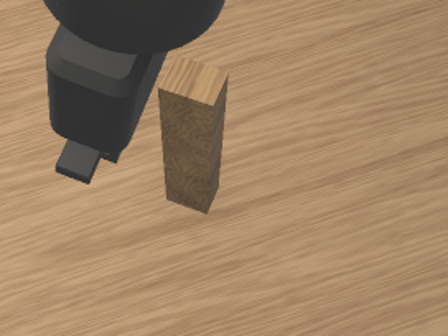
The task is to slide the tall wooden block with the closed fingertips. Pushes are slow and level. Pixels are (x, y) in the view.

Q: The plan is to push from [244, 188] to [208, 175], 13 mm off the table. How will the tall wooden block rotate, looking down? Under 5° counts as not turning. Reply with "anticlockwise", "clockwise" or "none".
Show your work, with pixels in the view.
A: In the view, it goes mostly left.
The center of mass is at [192, 145]. Projected to the push's height, it's at [192, 184].
The push's line passes above the center of mass.
Pushing left, above the center of mass, turns it counterclockwise.
Answer: anticlockwise
